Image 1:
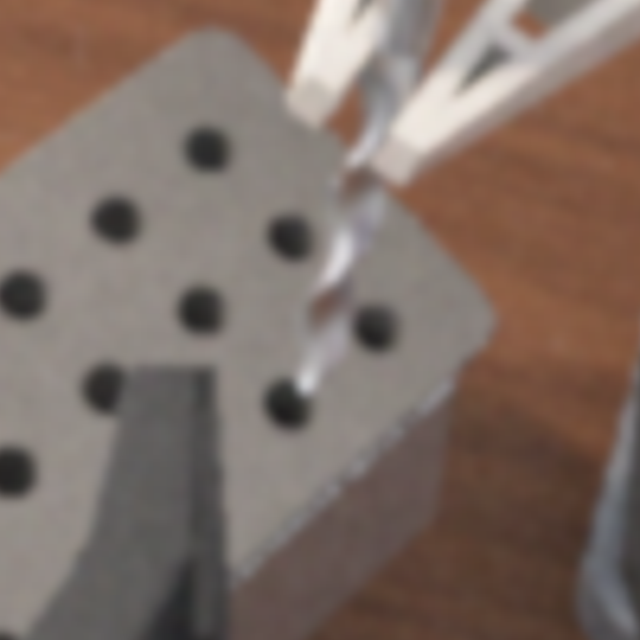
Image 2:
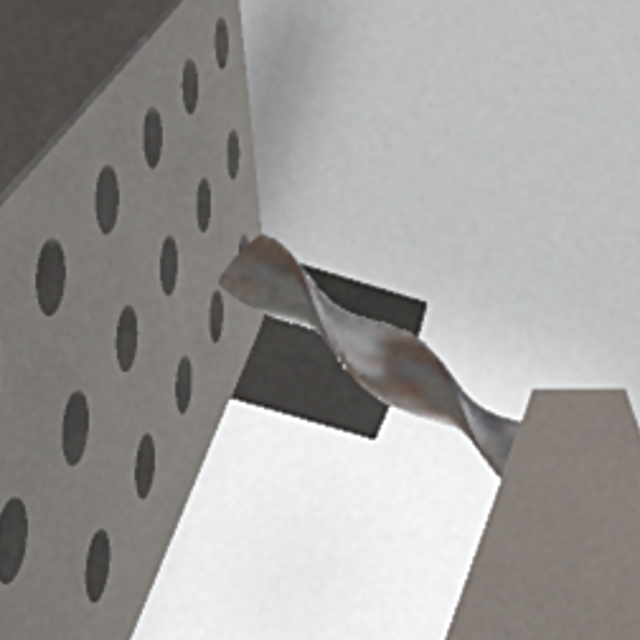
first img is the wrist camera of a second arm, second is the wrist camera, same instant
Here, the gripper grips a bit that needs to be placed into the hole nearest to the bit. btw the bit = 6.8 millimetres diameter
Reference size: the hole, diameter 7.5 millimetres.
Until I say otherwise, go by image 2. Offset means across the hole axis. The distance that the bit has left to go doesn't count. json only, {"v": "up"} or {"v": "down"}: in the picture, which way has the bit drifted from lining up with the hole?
{"v": "up"}
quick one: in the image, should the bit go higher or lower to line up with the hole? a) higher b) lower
b
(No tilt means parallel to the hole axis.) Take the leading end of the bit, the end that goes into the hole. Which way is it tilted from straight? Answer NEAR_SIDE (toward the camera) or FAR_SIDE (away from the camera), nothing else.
FAR_SIDE
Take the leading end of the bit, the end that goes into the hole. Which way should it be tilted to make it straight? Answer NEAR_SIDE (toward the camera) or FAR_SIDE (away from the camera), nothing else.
NEAR_SIDE
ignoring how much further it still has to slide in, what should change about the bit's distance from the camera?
make it closer
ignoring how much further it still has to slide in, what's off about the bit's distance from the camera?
it's too far
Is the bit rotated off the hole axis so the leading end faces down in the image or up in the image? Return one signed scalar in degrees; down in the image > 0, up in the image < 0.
-33
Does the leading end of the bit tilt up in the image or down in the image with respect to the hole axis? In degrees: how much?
up, 33 degrees
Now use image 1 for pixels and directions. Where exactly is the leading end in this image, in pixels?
(310, 378)
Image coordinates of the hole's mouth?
(289, 404)
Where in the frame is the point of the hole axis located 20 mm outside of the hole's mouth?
(327, 356)
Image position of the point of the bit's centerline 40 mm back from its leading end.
(385, 91)
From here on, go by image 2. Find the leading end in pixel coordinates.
(241, 258)
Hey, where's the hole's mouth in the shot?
(51, 276)
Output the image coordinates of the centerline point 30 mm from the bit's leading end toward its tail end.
(491, 433)
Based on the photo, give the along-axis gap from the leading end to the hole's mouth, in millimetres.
17.7 mm
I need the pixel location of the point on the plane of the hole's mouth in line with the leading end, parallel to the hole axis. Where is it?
(59, 258)
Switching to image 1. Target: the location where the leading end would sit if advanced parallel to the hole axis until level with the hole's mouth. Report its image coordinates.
(278, 419)
